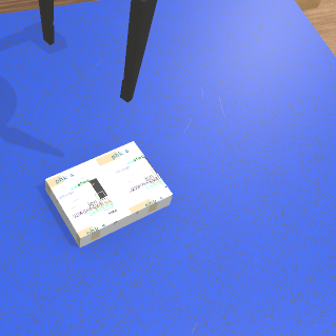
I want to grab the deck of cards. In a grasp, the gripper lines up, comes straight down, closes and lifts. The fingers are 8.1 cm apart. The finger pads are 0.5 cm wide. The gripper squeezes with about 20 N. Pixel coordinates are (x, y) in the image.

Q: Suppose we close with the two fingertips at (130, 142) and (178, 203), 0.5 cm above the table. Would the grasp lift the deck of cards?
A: No.
